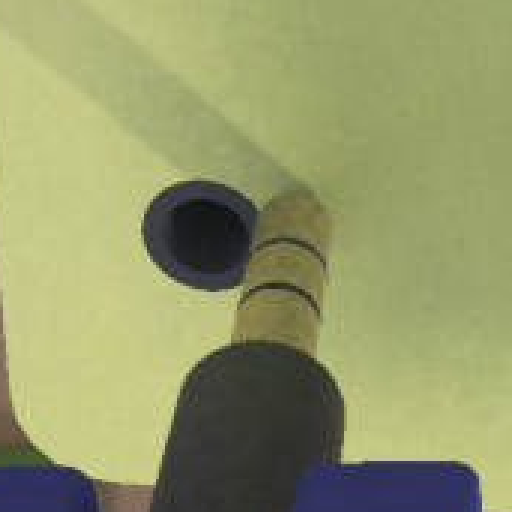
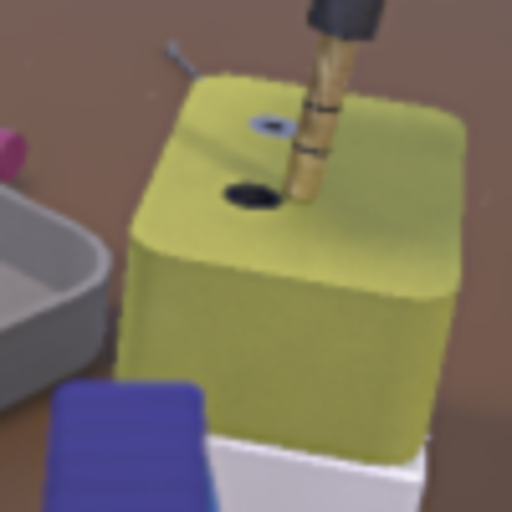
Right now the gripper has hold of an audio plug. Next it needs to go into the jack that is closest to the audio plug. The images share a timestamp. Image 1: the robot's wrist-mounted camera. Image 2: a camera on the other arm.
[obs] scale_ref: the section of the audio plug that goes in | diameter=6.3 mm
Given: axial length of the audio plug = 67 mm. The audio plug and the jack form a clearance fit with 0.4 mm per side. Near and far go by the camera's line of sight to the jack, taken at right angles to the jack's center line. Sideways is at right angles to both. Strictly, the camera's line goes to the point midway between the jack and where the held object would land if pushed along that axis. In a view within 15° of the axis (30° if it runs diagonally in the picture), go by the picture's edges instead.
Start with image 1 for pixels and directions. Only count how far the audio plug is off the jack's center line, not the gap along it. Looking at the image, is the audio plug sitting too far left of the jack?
No
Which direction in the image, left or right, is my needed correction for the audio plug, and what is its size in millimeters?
Left, 6.5 mm
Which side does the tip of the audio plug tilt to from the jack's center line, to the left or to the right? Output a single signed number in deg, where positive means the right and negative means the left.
-3
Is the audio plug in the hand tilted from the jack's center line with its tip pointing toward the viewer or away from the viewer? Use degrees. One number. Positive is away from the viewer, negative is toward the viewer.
+5
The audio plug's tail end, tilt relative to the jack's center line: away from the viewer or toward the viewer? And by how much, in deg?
toward, 5°
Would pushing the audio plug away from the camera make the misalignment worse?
No
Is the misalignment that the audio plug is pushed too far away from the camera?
No
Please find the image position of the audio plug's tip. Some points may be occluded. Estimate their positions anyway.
(295, 223)
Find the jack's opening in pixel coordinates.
(205, 236)
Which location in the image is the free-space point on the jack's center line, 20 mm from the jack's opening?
(152, 370)
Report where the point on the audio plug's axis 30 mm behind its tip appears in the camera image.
(261, 414)
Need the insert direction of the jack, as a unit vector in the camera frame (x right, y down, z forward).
[0.00, -0.53, 0.85]
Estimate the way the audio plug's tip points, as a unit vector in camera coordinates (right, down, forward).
[-0.08, -0.48, 0.88]
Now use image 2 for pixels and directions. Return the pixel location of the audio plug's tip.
(298, 196)
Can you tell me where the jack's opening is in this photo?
(252, 196)
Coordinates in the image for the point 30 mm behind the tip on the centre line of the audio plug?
(341, 28)
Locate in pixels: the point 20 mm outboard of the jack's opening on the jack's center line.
(269, 86)
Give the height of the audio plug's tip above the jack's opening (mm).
0.4 mm
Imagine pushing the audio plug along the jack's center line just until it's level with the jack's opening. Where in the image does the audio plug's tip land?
(298, 198)
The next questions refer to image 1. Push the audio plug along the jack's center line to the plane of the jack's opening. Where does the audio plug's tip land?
(296, 220)
